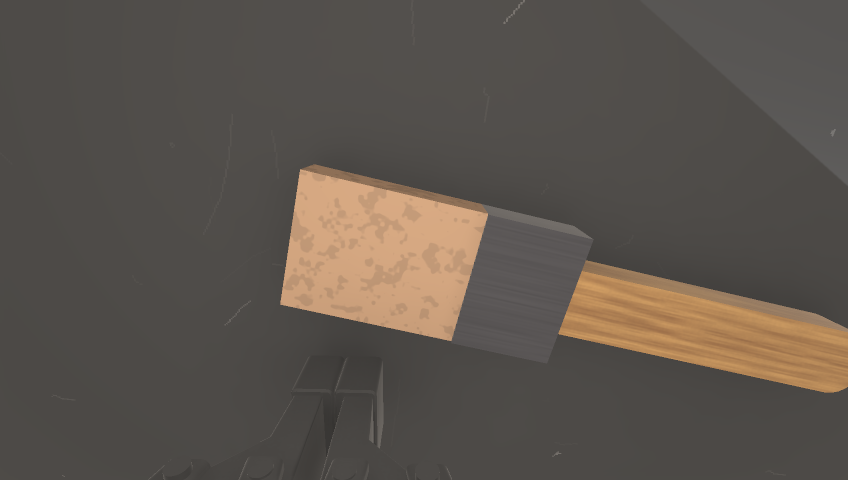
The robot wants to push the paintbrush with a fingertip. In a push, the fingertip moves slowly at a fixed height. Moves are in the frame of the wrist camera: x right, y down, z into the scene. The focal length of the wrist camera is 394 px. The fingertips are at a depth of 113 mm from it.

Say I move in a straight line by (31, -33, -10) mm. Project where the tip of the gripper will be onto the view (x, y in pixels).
(459, 279)

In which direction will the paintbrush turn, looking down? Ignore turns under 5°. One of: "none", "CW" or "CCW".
CW
